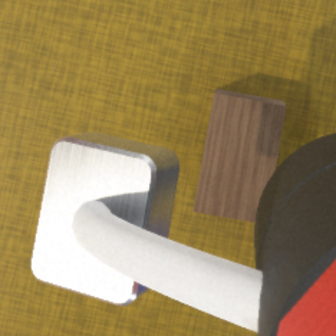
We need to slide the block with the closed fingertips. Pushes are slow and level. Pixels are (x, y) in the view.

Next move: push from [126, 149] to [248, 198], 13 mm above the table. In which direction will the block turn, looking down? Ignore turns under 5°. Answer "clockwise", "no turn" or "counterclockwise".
counterclockwise

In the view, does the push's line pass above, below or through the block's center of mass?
Below it

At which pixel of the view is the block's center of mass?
[239, 154]
